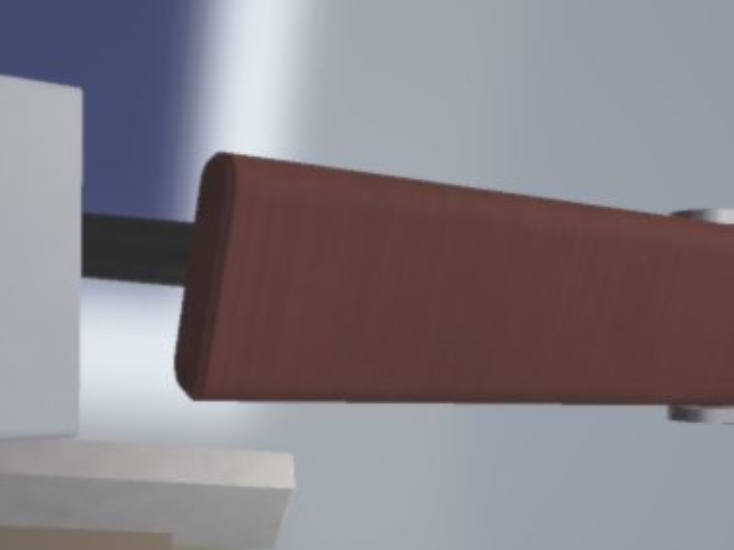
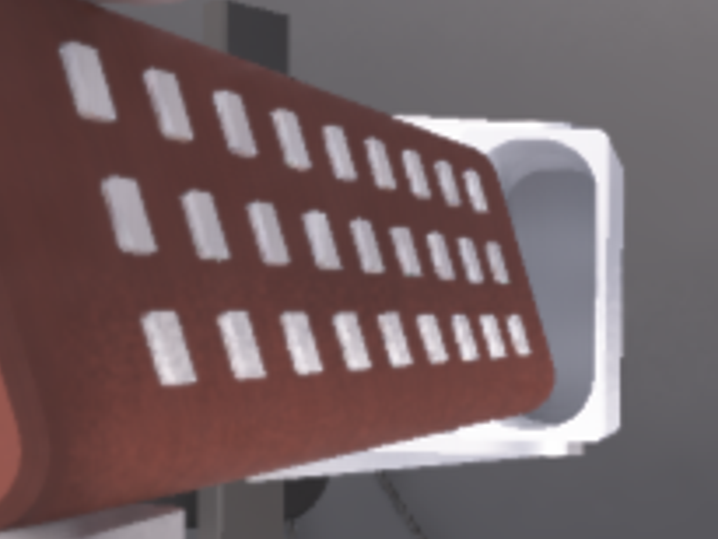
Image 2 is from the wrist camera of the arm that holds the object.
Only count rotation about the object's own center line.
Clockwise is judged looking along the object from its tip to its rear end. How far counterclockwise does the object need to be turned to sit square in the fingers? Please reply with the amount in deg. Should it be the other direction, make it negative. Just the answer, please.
17.1

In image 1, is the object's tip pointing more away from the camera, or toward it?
toward
